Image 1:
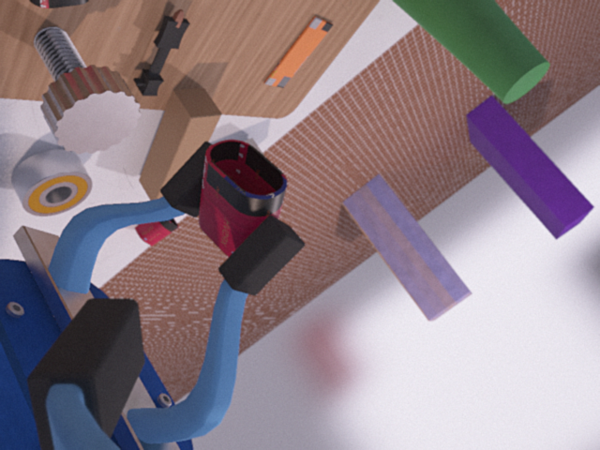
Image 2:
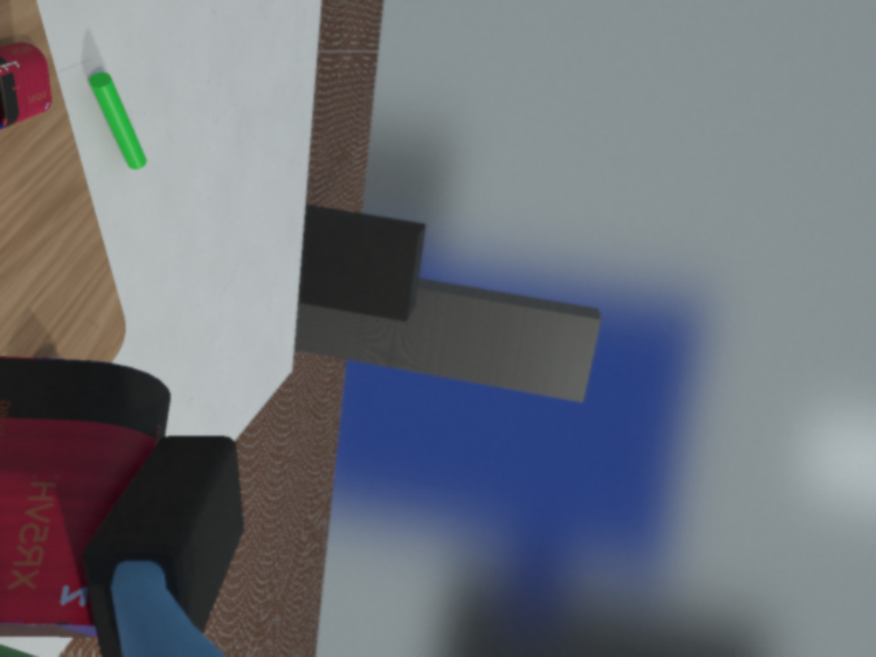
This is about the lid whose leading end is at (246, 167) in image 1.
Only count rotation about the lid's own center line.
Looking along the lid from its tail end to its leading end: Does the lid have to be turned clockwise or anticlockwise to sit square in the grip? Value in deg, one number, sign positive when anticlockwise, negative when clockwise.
7.1
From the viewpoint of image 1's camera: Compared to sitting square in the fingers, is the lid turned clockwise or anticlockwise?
anticlockwise
